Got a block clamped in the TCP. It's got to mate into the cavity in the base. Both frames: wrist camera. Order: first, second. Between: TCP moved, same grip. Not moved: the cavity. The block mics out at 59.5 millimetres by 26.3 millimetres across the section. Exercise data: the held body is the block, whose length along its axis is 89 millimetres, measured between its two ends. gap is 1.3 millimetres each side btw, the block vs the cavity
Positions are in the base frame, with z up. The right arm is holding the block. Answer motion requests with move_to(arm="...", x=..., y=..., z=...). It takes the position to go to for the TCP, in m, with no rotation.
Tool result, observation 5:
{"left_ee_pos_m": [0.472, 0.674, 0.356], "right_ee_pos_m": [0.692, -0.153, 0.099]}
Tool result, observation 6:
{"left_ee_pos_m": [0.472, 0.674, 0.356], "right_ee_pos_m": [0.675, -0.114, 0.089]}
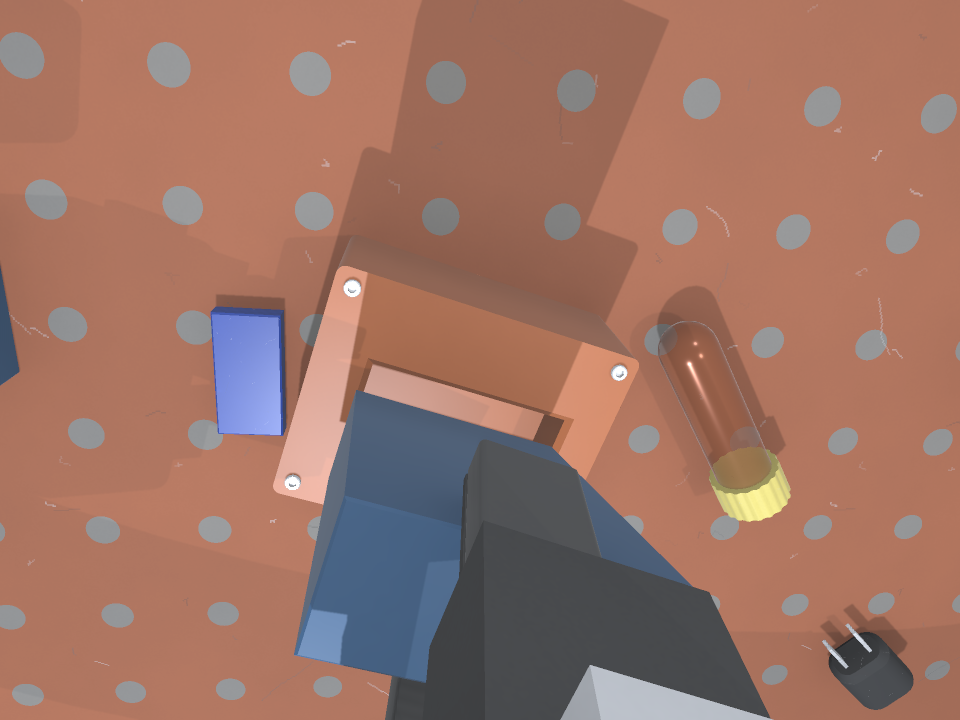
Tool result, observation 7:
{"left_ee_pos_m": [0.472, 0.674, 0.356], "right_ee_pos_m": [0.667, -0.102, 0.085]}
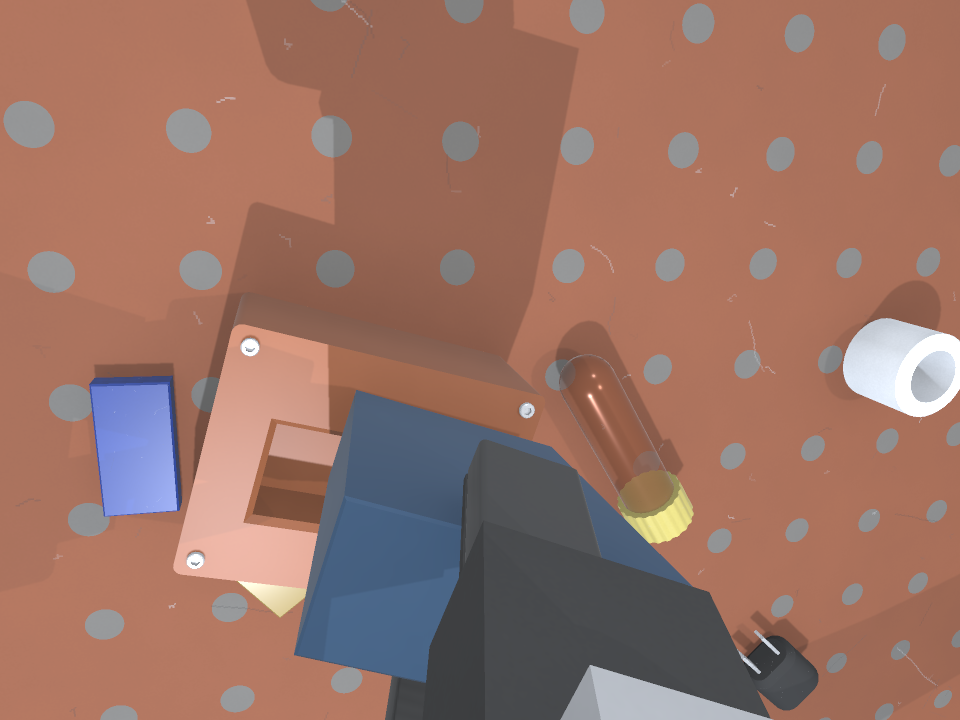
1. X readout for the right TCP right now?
0.667 m
